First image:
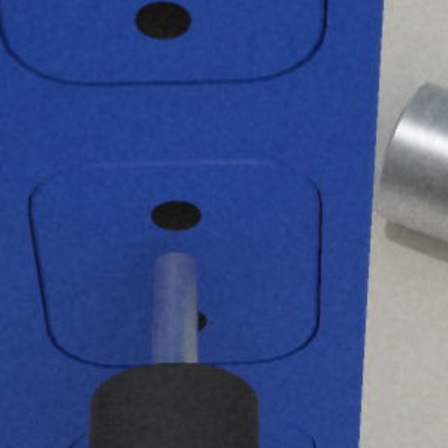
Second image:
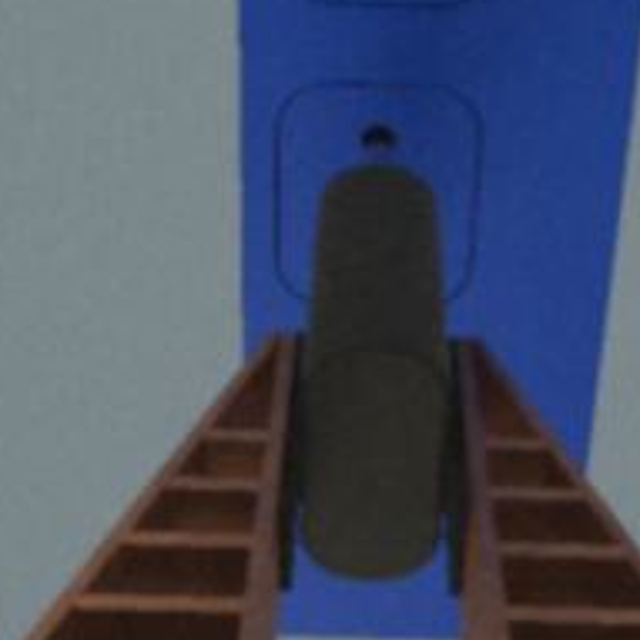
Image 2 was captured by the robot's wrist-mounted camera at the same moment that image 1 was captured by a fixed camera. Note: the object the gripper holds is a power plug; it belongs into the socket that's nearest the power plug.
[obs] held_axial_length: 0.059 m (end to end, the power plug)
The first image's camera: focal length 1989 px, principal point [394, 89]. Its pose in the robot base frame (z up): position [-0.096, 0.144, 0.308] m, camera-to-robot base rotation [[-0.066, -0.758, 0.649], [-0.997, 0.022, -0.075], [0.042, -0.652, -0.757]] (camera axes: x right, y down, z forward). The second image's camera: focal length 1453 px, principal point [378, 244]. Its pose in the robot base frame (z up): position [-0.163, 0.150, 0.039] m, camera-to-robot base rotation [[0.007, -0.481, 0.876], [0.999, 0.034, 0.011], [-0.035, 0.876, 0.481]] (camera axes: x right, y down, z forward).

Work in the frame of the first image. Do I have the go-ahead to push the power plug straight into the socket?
Yes. It's lined up and straight, so guide it straight in.
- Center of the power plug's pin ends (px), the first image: [179, 315]
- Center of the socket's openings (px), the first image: [180, 270]
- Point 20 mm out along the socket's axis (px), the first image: [179, 436]
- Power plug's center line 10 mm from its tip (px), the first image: [179, 398]
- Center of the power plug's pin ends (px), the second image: [376, 215]
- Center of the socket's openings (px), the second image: [376, 200]
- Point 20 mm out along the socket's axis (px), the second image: [375, 267]
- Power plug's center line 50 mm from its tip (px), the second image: [373, 421]
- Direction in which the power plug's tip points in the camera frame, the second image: [0.00, -0.49, 0.87]
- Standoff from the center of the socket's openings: 5.4 mm
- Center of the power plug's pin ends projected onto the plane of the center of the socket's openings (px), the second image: [376, 197]
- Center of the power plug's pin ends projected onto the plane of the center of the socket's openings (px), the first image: [180, 272]
